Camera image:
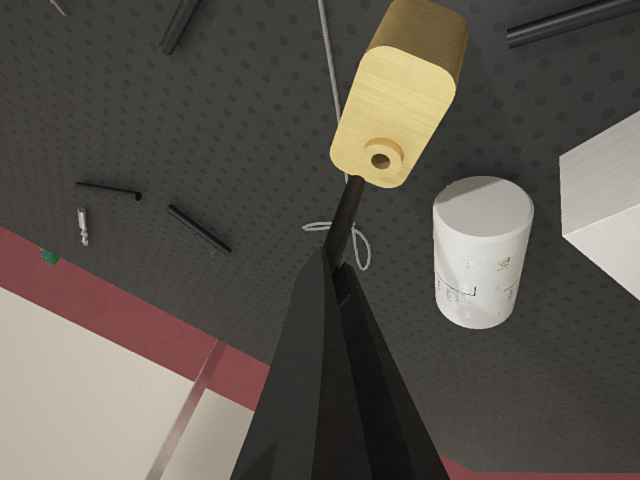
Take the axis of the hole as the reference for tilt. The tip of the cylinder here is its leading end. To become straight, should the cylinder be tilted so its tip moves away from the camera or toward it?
It should be tilted so its tip moves toward the camera.
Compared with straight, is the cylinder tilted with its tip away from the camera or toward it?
It's tilted with its tip away from the camera.
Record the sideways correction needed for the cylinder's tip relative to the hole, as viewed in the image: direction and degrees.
Right, 2°
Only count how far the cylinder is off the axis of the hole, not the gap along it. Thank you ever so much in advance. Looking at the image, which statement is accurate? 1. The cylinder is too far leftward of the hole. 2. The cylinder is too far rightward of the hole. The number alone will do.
1
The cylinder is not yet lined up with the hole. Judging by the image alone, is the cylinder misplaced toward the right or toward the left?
Toward the left
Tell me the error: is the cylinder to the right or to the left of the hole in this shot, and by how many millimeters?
To the left, 6.5 millimeters
